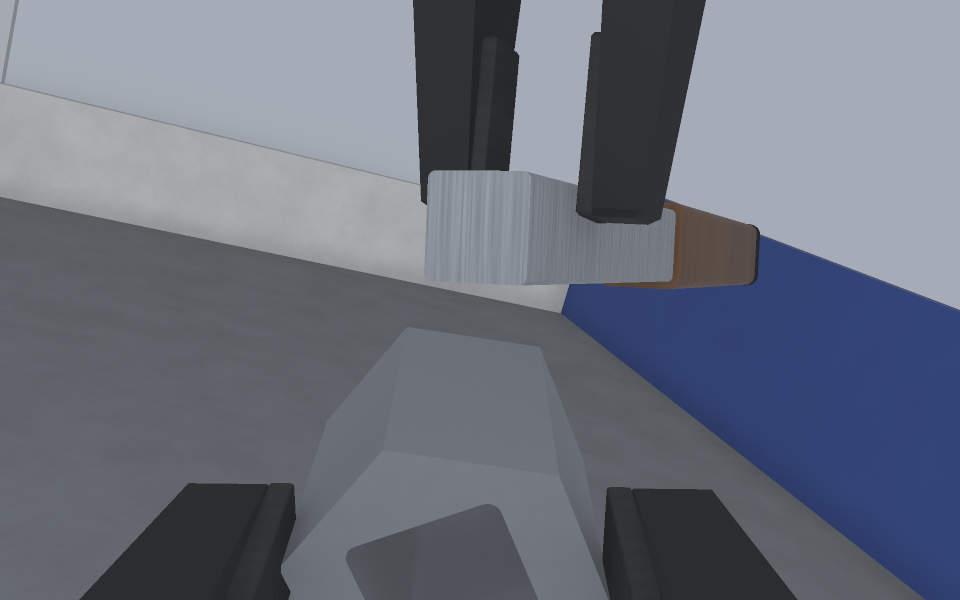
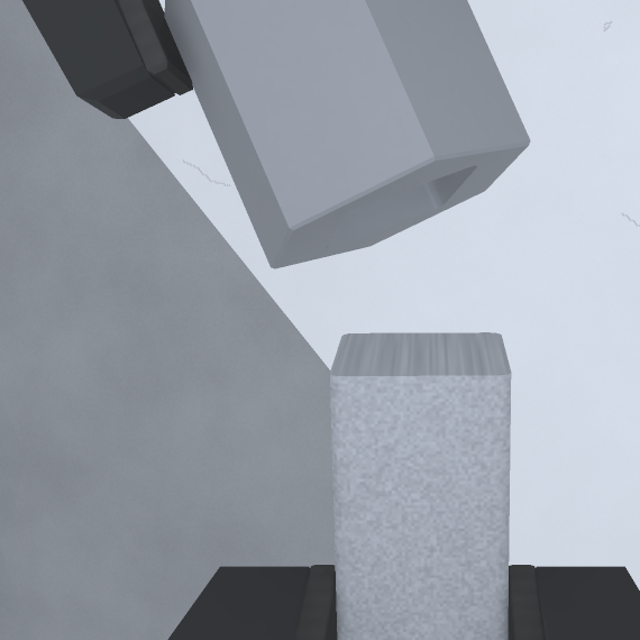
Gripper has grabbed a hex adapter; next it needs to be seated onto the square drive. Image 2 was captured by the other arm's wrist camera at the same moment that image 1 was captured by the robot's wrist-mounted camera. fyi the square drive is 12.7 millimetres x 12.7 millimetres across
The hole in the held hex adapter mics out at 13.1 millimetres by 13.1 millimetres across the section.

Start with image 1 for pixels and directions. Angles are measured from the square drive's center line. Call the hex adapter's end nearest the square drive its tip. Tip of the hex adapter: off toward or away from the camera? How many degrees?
Away, 21°

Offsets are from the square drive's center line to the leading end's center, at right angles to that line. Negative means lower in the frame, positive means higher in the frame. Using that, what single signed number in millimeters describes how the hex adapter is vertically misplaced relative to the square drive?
-22.7 mm

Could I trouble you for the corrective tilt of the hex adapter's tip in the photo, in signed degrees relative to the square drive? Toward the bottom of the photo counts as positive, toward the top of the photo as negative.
+21°

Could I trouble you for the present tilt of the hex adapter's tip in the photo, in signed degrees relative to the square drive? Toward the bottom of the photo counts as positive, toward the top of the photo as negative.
-21°

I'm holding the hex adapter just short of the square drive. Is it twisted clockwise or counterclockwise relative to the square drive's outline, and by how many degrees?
Counterclockwise, 20 degrees.

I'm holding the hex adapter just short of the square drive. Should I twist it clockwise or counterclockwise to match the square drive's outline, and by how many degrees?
Clockwise, 20 degrees.

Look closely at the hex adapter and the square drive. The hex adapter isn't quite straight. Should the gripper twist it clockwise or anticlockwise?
clockwise
